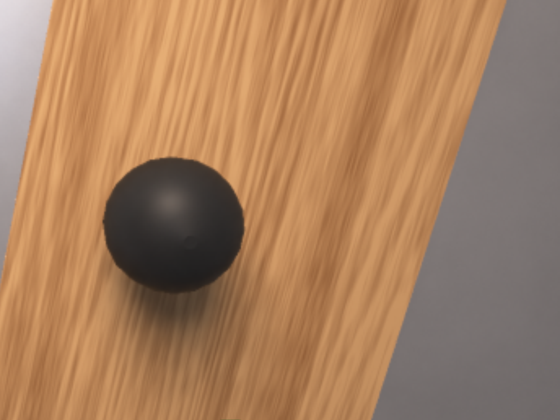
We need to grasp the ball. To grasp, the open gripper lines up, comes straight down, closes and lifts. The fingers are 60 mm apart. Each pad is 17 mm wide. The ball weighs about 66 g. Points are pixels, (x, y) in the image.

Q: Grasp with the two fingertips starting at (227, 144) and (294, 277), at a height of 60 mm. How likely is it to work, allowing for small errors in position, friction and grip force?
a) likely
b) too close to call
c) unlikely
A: c
